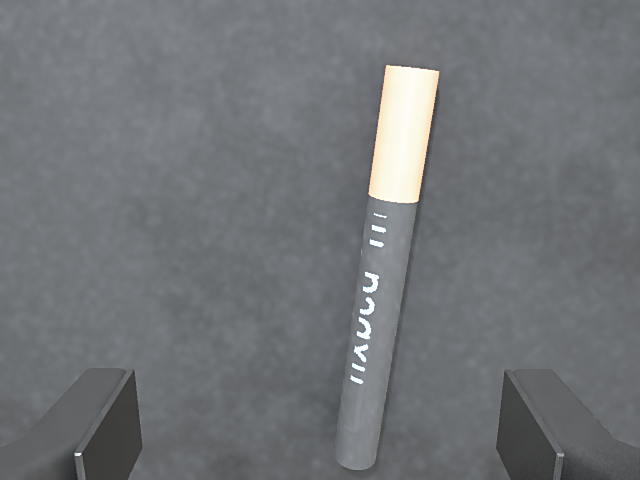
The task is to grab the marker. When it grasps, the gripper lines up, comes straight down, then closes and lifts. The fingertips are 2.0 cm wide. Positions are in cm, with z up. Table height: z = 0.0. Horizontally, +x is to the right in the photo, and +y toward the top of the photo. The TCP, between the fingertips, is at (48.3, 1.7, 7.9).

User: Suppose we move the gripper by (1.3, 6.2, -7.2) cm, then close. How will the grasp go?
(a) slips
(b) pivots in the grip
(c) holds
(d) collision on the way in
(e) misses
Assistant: c
